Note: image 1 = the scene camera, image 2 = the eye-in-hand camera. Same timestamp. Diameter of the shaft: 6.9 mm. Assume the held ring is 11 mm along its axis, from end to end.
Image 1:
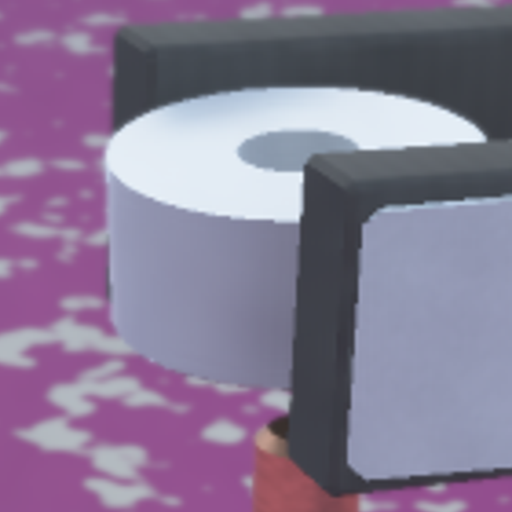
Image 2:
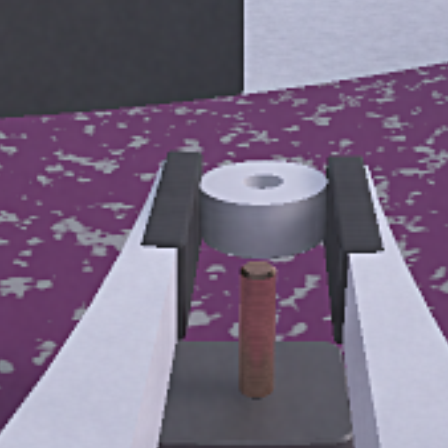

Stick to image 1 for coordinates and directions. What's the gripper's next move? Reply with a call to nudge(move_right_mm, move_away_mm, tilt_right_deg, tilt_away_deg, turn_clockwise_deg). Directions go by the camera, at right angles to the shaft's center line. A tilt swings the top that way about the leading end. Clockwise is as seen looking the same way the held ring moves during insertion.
nudge(1.0, -0.6, 2, 3, 0)
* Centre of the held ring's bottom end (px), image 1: (298, 316)
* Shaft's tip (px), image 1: (309, 427)
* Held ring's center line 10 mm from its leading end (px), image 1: (298, 161)
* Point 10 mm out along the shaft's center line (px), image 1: (316, 275)
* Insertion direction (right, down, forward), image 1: [-0.03, 0.87, 0.49]
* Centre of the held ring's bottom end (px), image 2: (263, 233)
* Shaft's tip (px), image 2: (258, 267)
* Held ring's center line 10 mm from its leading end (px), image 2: (263, 184)
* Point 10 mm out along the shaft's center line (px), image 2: (258, 221)
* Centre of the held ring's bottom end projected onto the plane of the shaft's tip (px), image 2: (263, 265)
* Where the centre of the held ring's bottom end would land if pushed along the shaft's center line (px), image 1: (294, 423)
